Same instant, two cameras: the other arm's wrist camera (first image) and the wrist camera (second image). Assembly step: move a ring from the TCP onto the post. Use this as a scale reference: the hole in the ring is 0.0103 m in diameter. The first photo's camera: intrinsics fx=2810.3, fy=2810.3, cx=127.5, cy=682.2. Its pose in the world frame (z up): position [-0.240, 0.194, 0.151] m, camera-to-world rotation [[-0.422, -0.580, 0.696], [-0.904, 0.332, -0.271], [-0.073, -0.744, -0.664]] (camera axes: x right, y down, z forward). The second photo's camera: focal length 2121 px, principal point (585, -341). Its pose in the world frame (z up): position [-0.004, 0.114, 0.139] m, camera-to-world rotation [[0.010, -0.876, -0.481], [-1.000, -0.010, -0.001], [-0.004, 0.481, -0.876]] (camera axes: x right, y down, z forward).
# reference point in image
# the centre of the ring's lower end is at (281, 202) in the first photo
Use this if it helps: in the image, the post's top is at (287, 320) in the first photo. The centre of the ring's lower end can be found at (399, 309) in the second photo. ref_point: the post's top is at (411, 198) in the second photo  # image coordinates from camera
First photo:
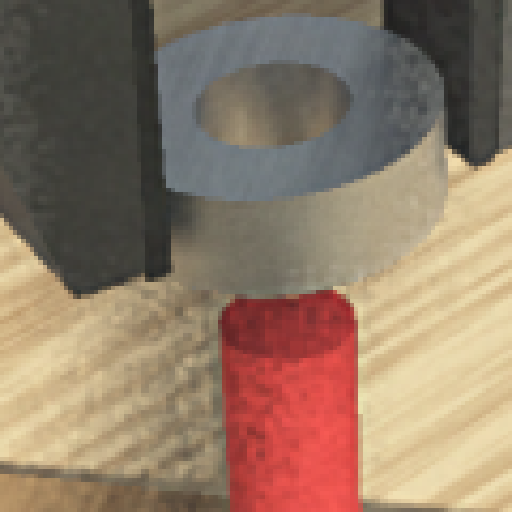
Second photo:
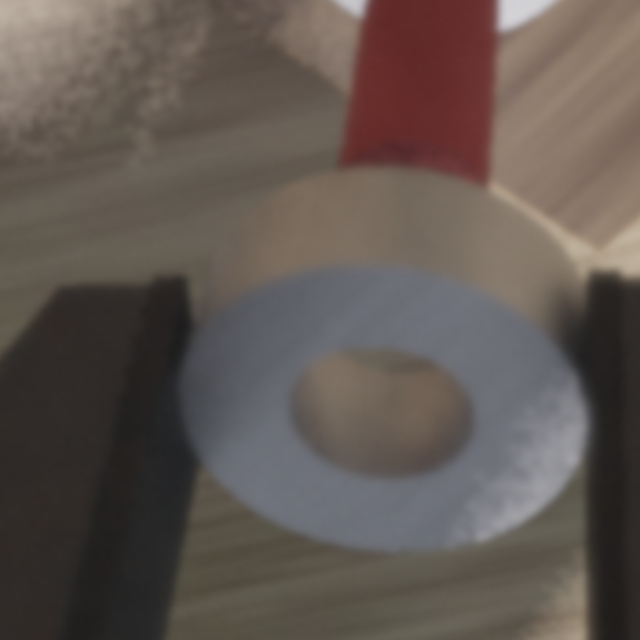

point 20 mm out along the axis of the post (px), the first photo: (276, 60)
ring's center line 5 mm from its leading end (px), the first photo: (275, 138)
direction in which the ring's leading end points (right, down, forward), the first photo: [0.11, 0.73, 0.68]
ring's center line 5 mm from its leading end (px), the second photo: (387, 377)
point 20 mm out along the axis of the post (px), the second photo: (383, 464)
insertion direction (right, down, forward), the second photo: [0.00, -0.48, 0.88]
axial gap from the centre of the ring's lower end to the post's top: 9.3 mm
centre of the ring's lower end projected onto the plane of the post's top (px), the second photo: (411, 195)
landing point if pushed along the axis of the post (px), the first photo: (286, 319)
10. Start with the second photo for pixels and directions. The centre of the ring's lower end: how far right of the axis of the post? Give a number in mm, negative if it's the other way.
0.0
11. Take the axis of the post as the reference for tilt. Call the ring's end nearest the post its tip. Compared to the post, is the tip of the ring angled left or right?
Right.
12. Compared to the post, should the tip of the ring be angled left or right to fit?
Left.
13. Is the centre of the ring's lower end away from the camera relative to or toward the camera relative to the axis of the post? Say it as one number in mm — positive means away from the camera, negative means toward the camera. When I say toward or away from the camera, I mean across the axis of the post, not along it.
-0.2
